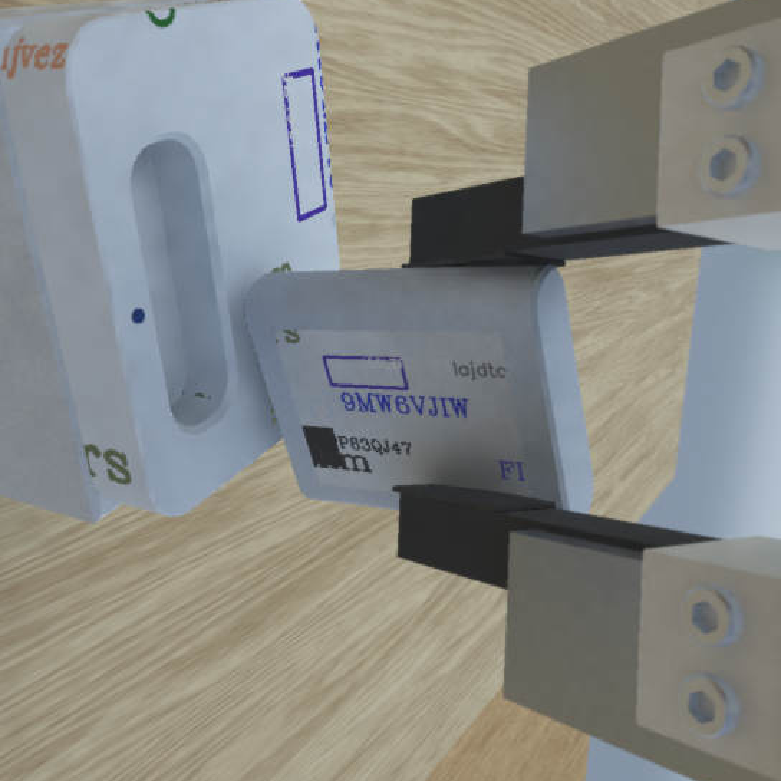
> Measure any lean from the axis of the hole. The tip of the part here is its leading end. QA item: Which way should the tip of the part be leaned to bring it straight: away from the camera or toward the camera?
The tip should be leaned 3° toward the camera.
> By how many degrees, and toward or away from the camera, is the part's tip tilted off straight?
3 degrees, away from the camera.
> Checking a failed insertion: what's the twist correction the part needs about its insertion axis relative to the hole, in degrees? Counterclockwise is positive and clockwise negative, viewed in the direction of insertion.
-6°
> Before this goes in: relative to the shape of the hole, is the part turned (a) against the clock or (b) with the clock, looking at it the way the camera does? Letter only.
a
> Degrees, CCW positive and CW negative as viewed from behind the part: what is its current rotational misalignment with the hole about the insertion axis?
6°
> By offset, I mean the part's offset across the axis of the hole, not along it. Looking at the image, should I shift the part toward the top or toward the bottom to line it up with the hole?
Shift it toward the top of the image.
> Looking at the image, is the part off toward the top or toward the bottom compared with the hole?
It's off toward the bottom of the image.
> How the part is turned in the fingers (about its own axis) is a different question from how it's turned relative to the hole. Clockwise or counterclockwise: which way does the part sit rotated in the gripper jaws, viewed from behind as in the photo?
Counterclockwise
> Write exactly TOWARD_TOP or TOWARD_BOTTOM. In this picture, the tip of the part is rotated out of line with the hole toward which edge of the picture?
TOWARD_BOTTOM
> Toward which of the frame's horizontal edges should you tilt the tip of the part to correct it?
Toward the top edge
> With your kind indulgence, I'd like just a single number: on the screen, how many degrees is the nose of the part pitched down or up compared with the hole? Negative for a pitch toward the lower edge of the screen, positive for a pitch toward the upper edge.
-6°
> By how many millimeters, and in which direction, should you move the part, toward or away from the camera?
24 mm toward the camera
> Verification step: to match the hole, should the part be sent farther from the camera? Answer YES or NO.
NO
